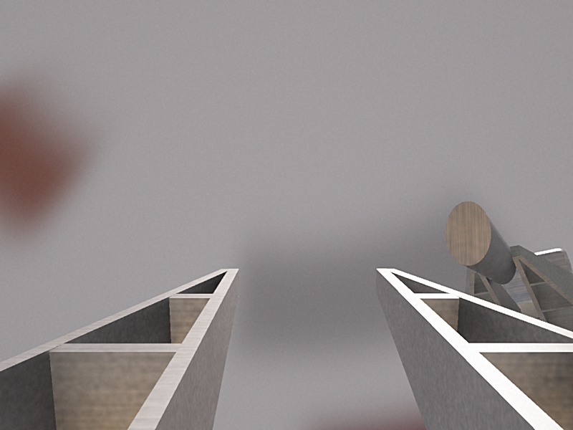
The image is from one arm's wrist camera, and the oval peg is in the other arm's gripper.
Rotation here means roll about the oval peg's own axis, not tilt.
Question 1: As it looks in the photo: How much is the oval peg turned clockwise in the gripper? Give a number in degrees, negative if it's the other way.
11
